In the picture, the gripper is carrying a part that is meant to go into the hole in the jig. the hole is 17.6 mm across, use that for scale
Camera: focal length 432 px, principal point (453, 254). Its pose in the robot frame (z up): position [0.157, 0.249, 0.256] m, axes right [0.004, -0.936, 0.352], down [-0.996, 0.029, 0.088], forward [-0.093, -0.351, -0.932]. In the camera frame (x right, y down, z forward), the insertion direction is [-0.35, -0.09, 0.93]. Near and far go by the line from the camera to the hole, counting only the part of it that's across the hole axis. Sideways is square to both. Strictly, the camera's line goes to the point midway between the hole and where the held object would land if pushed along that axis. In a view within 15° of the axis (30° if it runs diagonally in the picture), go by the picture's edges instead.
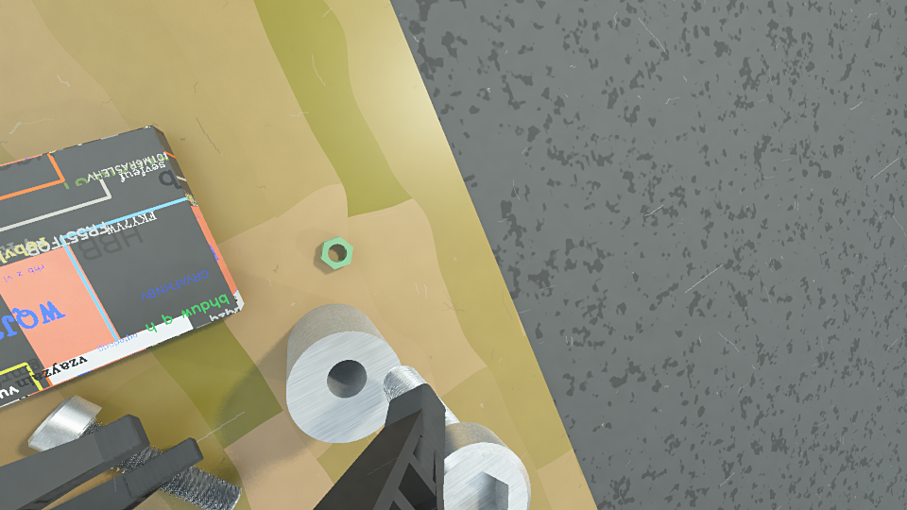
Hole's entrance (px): (347, 378)
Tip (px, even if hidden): (401, 383)
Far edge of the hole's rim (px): (355, 395)
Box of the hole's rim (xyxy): [326, 359, 366, 397]
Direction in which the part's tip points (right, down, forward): [-0.29, 0.01, 0.96]
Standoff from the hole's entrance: 21.1 mm
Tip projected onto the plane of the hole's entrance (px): (390, 366)
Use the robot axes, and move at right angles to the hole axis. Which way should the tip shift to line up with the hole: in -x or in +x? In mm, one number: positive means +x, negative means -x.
-3.2
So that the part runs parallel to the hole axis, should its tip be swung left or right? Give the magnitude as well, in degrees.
Left, 1 degree
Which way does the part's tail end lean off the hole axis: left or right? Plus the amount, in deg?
Left, 1 degree
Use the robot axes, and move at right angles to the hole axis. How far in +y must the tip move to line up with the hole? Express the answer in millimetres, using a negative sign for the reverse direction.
19.6
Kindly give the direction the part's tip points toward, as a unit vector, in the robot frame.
[-0.10, -0.06, -0.99]
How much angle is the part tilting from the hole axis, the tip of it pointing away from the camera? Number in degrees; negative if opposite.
7
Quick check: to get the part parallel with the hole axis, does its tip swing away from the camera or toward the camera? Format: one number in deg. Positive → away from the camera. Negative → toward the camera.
-7
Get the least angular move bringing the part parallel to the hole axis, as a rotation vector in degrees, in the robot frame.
[4, -6, 0]
